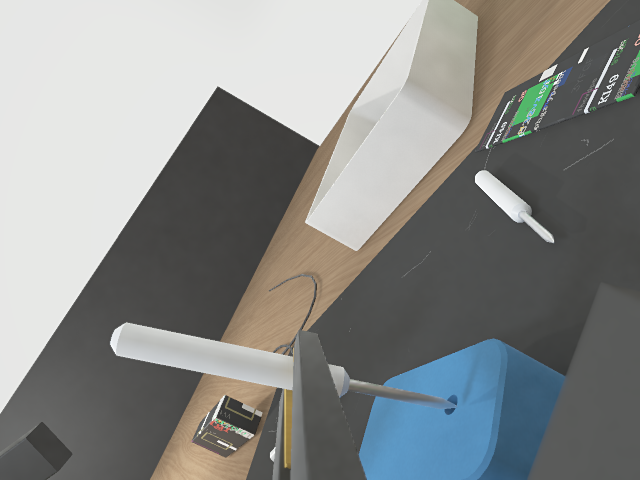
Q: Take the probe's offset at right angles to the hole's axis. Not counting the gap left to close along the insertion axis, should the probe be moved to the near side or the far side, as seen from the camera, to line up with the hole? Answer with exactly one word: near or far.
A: far

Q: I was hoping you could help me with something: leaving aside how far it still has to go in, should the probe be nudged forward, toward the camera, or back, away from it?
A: back

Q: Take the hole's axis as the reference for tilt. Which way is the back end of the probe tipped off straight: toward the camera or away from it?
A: The back end is tipped away from the camera.

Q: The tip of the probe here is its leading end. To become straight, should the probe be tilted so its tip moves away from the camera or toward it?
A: It should be tilted so its tip moves away from the camera.

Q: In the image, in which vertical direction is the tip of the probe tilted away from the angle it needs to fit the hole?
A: Up

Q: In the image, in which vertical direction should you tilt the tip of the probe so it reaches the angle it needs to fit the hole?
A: Down
